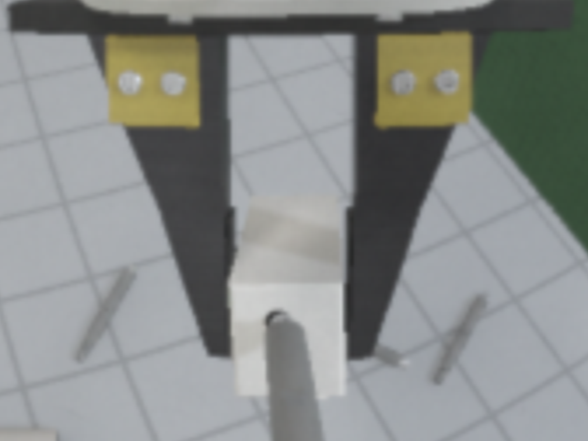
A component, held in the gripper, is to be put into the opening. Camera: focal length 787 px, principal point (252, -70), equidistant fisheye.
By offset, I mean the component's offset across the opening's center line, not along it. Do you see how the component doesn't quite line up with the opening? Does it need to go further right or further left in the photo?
It needs to go further left.
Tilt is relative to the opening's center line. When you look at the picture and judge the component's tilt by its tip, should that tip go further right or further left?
The tip should go further right.
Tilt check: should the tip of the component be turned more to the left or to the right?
right
